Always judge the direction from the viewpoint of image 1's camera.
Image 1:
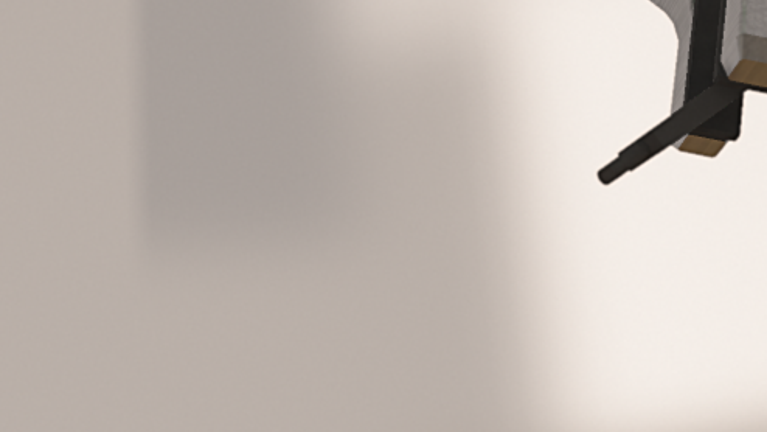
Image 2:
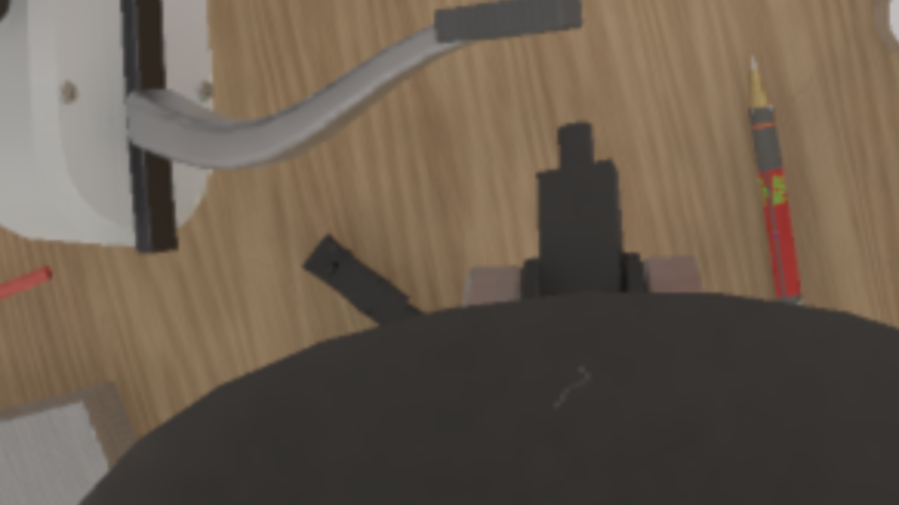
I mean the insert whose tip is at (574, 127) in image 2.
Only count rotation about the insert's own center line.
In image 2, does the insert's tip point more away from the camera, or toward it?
away
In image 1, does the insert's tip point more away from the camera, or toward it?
toward
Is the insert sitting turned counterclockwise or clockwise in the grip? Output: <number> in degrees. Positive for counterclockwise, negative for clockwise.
-14
